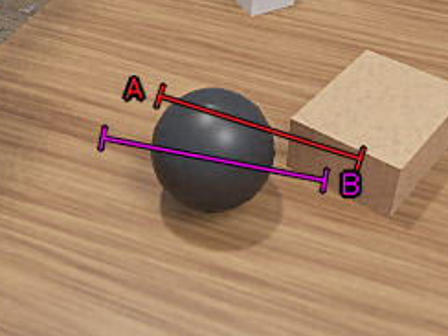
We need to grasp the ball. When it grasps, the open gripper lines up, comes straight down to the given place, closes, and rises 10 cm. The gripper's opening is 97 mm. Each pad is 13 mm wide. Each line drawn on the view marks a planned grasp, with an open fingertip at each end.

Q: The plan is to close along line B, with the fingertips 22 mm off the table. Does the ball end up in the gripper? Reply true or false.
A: true
